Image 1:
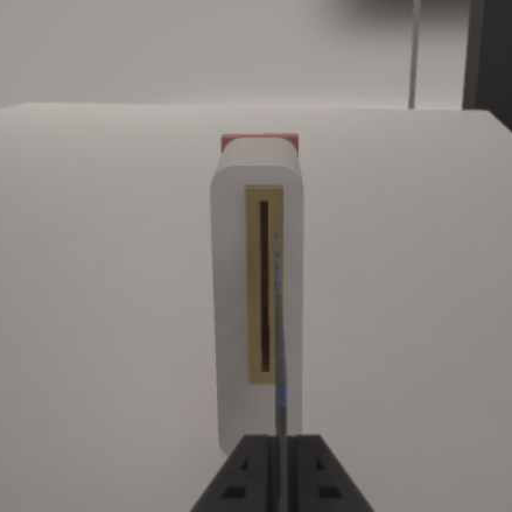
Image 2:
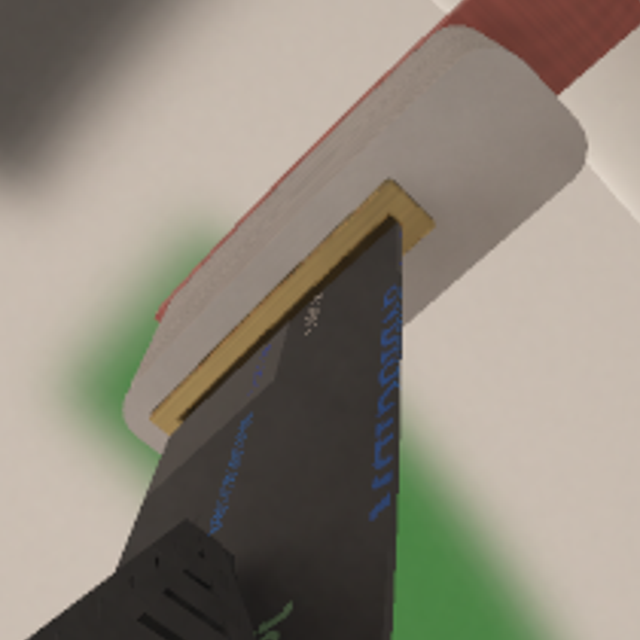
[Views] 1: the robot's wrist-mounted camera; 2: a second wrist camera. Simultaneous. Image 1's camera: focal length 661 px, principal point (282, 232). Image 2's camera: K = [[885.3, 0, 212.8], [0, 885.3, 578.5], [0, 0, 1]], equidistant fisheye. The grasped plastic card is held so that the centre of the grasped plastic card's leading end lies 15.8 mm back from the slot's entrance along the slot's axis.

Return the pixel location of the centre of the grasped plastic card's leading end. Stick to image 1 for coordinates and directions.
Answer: (276, 326)
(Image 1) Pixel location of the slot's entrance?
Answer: (264, 290)
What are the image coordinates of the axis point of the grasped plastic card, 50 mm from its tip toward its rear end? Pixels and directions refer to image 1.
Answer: (279, 420)
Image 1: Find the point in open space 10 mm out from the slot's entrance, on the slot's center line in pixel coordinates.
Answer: (264, 304)
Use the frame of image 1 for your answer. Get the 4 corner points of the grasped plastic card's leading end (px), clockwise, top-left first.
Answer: (274, 237), (277, 237), (278, 408), (275, 408)
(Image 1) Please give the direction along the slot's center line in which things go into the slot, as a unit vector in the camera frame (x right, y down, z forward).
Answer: [-0.01, -0.31, 0.95]
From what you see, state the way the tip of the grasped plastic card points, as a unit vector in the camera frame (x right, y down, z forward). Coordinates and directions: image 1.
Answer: [-0.02, -0.25, 0.97]
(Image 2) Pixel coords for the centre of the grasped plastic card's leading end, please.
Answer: (276, 337)
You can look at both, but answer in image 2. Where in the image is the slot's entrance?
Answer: (282, 327)
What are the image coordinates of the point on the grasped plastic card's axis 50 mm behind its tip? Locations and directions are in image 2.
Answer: (219, 539)
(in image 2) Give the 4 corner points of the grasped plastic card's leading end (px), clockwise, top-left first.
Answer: (174, 430), (390, 228), (394, 232), (178, 433)
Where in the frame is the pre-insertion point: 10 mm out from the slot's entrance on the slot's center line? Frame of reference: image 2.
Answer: (277, 351)
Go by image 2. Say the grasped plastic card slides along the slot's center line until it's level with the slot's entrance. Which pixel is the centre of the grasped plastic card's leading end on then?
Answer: (283, 299)
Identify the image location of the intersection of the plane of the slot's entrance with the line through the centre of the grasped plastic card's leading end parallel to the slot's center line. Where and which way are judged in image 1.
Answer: (276, 302)
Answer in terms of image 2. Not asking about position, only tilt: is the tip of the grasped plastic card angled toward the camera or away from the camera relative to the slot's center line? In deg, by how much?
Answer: toward, 2°
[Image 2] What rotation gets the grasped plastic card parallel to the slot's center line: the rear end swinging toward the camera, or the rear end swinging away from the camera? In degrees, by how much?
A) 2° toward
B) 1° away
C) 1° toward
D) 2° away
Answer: A
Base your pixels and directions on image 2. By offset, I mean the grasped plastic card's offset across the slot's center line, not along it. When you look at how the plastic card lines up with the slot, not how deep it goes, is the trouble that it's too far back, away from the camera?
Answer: No
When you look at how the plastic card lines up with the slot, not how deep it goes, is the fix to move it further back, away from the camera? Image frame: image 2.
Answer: Yes
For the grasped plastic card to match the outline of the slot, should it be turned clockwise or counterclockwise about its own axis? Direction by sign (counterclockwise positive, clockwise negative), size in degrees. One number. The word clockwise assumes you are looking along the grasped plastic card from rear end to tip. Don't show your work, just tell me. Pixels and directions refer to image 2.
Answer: 0
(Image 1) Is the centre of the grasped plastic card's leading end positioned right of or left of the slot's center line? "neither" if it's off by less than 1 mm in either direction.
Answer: right
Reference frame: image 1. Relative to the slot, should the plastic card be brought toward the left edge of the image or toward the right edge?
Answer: It should be brought toward the left edge.
